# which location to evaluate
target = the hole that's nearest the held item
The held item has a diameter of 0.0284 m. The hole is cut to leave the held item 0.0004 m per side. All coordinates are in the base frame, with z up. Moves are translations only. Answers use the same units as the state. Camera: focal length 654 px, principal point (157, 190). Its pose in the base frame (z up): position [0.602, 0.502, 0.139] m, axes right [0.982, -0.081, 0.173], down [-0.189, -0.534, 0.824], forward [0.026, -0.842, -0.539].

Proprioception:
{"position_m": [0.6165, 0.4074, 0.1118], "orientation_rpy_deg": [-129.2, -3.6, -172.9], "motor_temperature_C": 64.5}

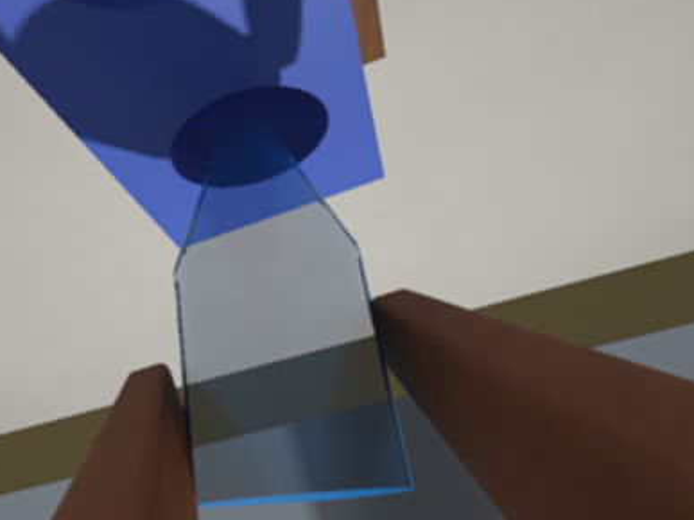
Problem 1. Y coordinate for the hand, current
0.4074 m

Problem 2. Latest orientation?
[-129.2, -3.6, -172.9]
